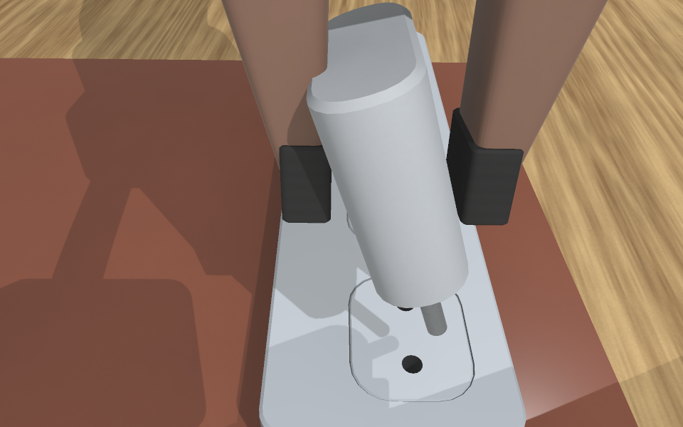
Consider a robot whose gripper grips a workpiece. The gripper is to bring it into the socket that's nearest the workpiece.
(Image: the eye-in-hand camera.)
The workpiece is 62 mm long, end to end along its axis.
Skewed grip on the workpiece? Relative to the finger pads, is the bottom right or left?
Right
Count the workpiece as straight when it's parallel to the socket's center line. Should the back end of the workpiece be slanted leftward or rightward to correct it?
It should be slanted rightward.
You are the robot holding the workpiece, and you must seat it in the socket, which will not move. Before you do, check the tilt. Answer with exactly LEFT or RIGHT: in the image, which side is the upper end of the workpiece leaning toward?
LEFT
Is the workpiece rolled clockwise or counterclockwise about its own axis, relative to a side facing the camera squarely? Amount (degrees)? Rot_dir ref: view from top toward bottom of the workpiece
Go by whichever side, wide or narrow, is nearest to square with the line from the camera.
Clockwise, 4.4 deg
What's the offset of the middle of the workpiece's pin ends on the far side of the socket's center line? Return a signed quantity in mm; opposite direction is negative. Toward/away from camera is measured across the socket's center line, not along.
-3.8
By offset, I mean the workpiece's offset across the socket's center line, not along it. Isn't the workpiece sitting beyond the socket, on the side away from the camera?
No
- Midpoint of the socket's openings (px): (408, 332)
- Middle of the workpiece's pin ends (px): (431, 297)
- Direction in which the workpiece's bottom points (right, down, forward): [0.29, 0.76, 0.59]
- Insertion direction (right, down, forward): [-0.02, 0.74, 0.68]
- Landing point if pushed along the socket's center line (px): (421, 347)
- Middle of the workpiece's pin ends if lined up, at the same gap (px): (417, 281)
